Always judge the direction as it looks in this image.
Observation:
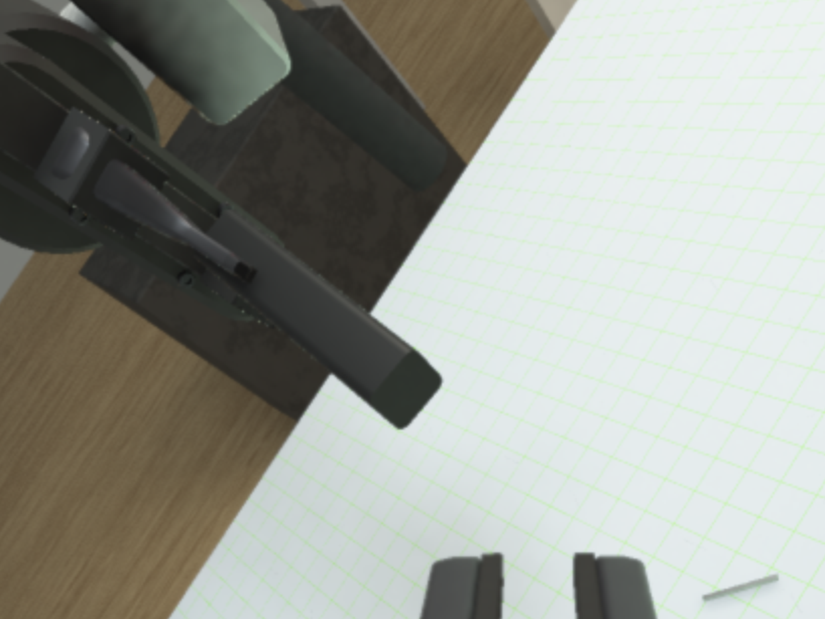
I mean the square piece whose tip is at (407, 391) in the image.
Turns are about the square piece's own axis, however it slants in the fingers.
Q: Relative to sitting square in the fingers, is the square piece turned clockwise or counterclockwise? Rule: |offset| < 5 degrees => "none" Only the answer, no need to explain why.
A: clockwise
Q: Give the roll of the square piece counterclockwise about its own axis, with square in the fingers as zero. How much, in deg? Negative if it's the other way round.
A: -7
